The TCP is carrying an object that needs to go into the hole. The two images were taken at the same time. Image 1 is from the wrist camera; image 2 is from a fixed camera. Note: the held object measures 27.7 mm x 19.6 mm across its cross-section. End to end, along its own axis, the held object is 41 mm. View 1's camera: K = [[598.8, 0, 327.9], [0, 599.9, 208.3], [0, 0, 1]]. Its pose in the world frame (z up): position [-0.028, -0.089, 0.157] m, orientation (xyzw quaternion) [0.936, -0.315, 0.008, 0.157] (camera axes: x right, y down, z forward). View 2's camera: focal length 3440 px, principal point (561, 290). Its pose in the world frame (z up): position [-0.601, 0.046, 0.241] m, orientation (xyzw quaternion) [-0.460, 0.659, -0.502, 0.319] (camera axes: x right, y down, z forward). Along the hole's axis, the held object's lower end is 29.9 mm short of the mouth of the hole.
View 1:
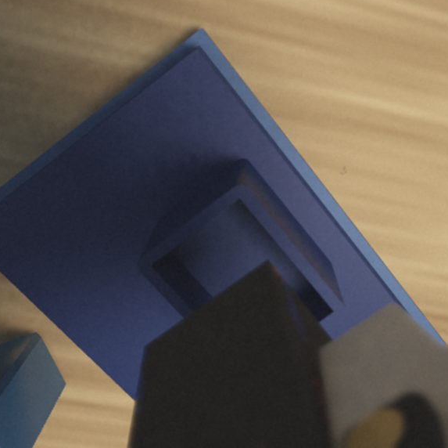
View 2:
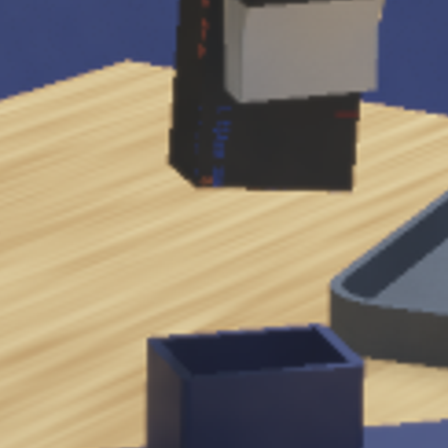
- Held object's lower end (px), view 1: (268, 372)
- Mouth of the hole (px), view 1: (245, 289)
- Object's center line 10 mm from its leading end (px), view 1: (276, 419)
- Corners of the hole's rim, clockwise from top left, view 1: (150, 265), (239, 198), (334, 311), (249, 372)
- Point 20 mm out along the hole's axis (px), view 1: (242, 344)
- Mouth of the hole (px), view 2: (254, 351)
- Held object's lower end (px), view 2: (259, 178)
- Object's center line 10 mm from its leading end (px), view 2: (263, 121)
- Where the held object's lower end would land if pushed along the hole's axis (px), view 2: (256, 344)
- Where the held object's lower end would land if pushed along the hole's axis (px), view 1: (265, 283)
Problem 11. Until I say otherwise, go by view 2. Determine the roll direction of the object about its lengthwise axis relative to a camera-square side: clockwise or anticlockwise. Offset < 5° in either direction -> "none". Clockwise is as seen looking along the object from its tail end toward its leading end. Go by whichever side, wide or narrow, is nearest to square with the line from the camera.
Anticlockwise
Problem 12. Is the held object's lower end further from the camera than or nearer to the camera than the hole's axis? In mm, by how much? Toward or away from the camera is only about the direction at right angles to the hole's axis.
Further, 4 mm
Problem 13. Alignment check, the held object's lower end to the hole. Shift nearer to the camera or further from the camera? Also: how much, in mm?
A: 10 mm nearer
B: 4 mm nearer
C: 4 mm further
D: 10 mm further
B
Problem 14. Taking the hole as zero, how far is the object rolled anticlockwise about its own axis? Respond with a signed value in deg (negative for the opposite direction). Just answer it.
-2.3
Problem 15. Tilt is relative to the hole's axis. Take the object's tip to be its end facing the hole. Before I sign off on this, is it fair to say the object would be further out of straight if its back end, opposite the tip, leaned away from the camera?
Yes
